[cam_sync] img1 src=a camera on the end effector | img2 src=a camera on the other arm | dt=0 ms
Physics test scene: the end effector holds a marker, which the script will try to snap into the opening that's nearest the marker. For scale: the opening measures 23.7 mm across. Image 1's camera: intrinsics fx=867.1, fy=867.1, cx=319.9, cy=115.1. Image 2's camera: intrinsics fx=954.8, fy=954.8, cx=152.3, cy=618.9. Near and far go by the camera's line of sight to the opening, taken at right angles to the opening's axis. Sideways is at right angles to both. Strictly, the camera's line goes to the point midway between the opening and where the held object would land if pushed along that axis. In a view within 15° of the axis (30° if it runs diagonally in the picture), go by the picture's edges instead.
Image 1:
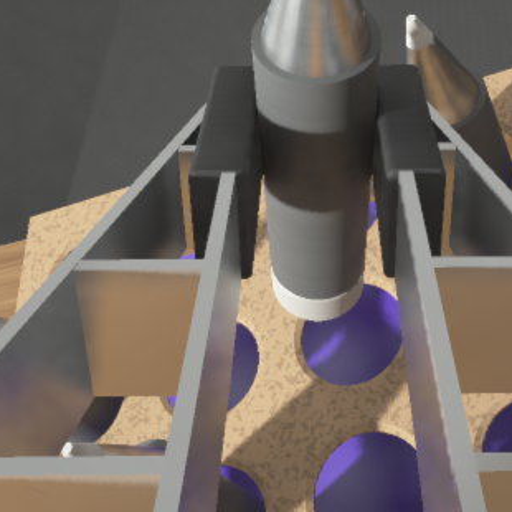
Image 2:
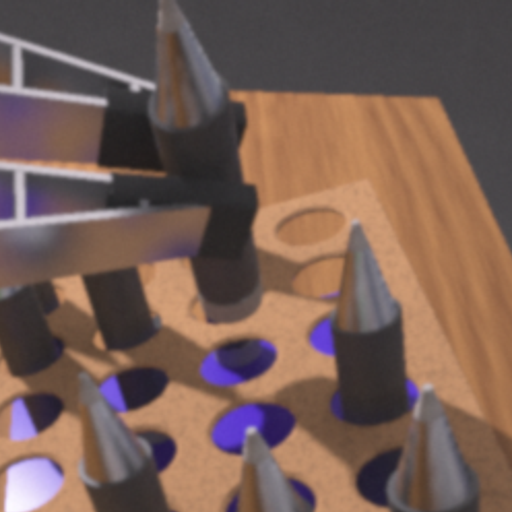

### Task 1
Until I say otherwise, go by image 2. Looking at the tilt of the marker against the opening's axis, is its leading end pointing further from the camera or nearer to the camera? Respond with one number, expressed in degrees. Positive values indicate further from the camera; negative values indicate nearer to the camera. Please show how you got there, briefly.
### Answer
If it were straight, the marker would be seen about 60° from end-on
It's seen about 39° from end-on
Its tail end leans 60 - 39 = 21° nearer to the camera, so its leading end points further from the camera
=> 21
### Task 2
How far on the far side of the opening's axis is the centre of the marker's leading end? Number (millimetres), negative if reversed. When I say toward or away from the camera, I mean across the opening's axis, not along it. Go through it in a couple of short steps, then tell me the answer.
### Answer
Image 2: leading end at [232, 299], opening at [238, 358]
Image 1: leading end at [318, 281], opening at [350, 330]
Let g be the gap along the axis, d the offset away from image 2's camera, and s the offset to the right in image 2
s ≈ 1.9 mm
In image 2 it looks 16.2 mm out along the axis: 0.83 g + 0.55 d = 16.2
In image 1 it looks 1.1 mm across the axis (right is positive): -0.87 d + 0.48 s = 1.1
Solving: g = 19.7 mm, d = -0.2 mm
=> -0.2
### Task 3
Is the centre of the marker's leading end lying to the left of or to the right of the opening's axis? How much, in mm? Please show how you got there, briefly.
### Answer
Leading end at [232, 299], opening at [238, 358]
Gap along the axis ≈ 19.6 mm
Pushed straight in, it lands at [244, 357]
Its miss has a component of 6.5 px to the right
Scale that way ≈ 3.36 px/mm
Offset = 6.5 / 3.36 = 1.9 mm
=> right, 1.9 mm
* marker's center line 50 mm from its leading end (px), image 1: [316, 120]
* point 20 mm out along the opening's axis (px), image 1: [317, 289]
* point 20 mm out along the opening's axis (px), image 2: [225, 299]
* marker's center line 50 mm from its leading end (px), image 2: [202, 164]
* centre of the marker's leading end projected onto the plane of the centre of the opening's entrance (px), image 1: [350, 321]
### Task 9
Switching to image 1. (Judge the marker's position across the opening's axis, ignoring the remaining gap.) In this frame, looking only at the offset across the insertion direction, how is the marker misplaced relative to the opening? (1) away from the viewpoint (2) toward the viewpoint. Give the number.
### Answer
1
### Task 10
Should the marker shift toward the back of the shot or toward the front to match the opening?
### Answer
Toward the front
